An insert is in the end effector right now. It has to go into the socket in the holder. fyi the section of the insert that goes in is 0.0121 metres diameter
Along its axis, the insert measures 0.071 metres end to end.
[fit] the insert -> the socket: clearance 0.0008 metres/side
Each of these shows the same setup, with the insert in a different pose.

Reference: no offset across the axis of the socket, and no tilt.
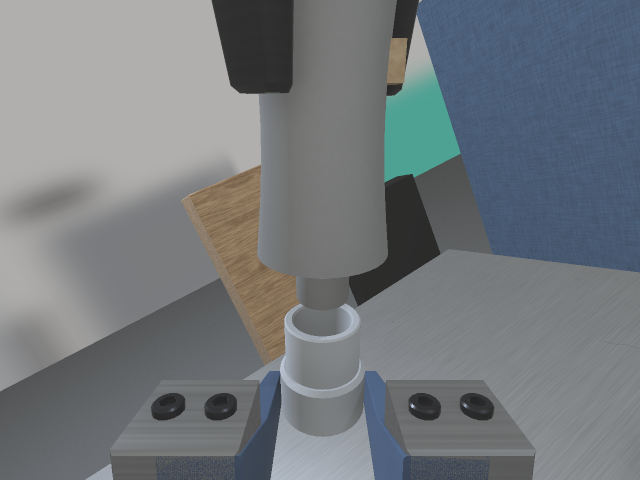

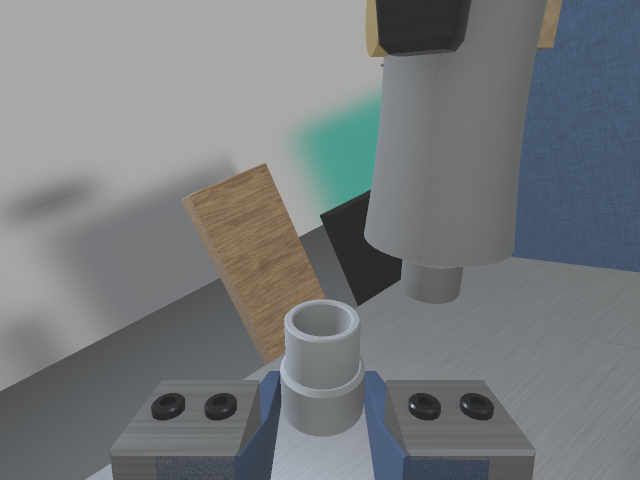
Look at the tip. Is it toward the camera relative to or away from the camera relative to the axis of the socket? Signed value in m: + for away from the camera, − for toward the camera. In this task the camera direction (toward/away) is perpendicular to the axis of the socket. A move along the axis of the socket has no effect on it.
-0.0023
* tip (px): (429,289)
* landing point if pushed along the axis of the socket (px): (424,332)

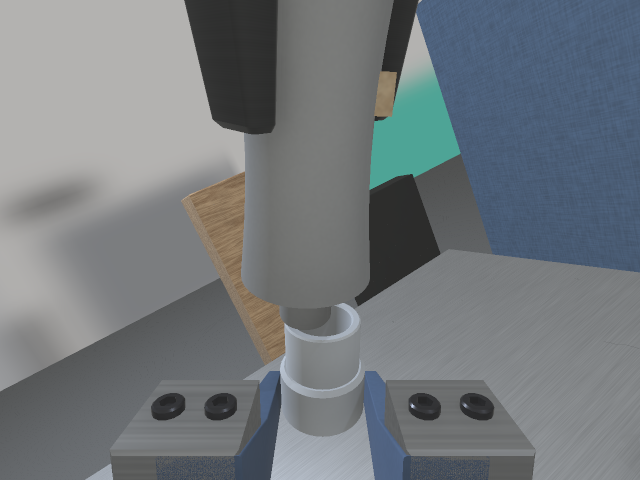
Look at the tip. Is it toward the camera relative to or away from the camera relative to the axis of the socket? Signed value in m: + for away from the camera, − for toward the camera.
0.0003
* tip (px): (305,314)
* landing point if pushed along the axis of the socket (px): (305,317)

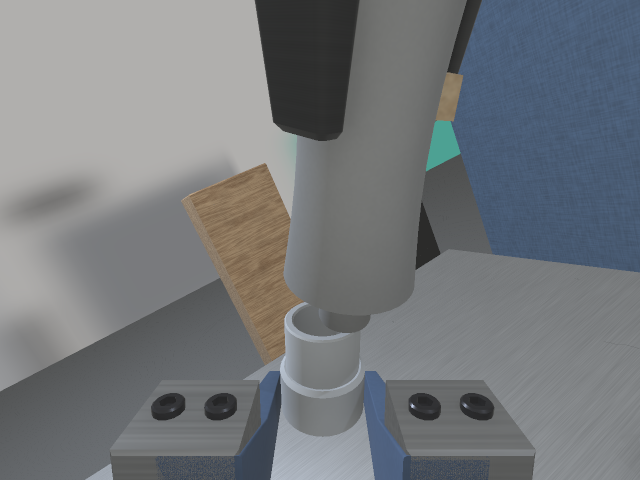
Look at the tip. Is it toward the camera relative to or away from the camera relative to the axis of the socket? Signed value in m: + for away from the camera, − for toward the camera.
-0.0005
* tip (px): (344,316)
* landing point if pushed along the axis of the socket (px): (344,319)

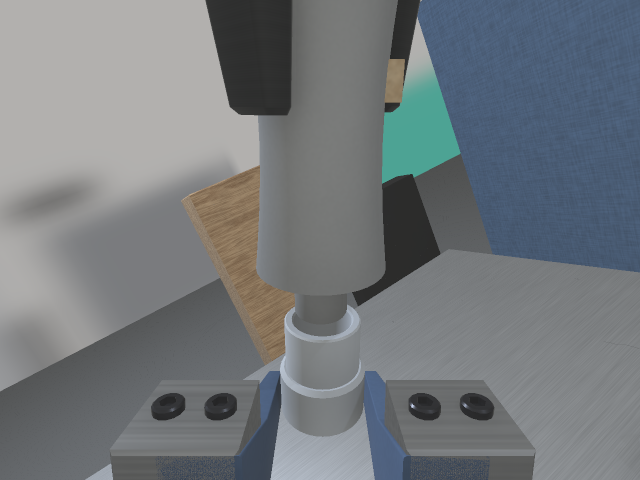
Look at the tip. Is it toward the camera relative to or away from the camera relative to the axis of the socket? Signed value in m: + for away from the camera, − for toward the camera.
-0.0004
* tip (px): (320,310)
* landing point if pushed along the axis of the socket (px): (320,318)

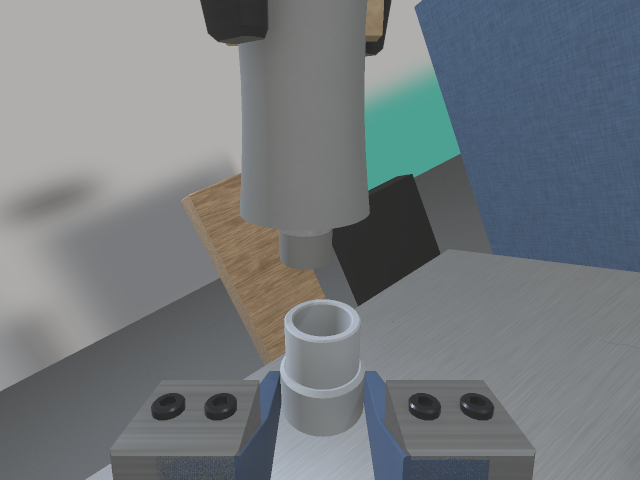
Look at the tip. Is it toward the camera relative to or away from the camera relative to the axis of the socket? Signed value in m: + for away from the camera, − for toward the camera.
0.0035
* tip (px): (306,259)
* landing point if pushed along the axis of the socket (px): (306,310)

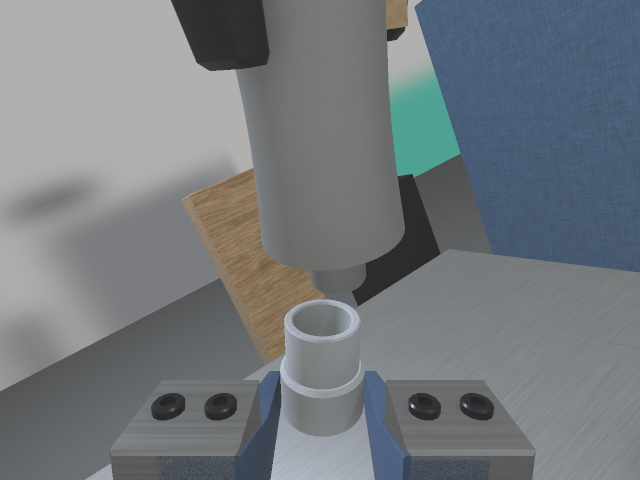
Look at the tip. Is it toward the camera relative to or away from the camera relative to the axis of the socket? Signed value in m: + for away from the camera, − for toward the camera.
-0.0034
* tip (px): (338,277)
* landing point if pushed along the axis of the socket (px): (337,326)

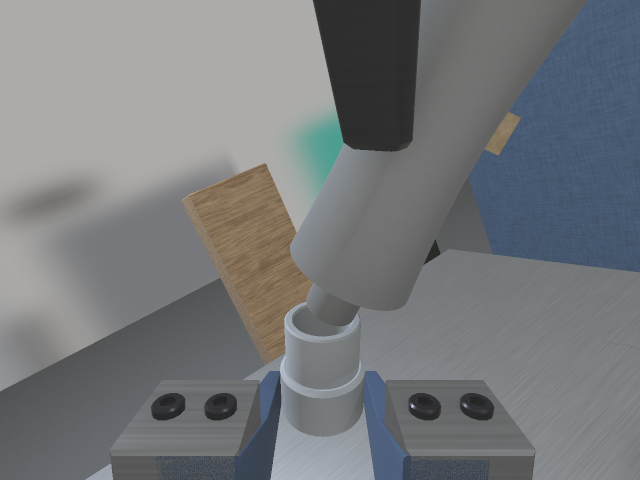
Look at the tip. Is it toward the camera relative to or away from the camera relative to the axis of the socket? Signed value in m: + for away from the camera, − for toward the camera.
0.0001
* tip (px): (329,309)
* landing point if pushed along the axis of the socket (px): (329,317)
